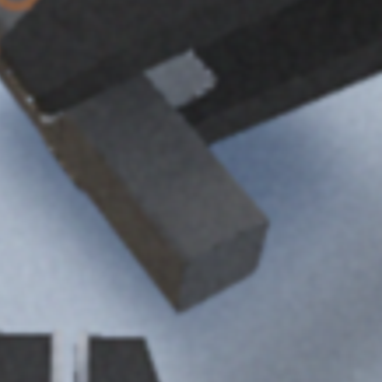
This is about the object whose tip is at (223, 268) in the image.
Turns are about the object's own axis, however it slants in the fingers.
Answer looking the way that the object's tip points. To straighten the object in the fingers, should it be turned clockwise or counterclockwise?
clockwise
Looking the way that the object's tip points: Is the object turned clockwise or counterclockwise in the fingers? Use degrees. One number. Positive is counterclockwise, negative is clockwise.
+16
